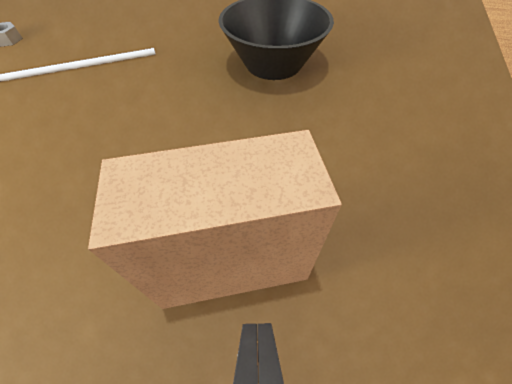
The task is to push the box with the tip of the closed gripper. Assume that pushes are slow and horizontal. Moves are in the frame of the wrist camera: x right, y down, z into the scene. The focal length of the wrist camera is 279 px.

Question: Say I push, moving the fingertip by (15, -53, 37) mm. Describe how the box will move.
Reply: It slides, and turns counterclockwise by about 40° (seen from above).

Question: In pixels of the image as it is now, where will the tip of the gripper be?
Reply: (287, 193)

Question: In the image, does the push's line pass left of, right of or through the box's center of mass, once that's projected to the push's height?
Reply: Right of it

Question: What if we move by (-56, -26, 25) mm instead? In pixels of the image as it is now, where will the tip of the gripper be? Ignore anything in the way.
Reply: (134, 251)

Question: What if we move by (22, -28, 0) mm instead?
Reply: (317, 261)

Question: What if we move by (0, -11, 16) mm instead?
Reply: (257, 293)

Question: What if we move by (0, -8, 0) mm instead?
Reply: (257, 315)
